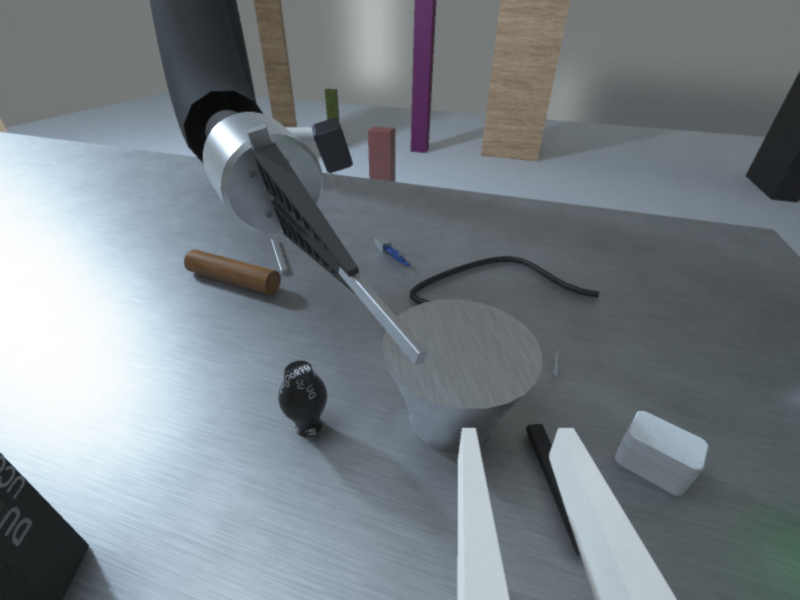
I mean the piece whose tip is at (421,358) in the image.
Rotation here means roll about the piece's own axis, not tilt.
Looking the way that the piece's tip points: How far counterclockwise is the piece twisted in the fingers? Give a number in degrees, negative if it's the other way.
23
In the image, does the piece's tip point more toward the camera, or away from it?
Toward
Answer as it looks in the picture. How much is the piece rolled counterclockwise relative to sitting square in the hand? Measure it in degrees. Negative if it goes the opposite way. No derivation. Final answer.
-23
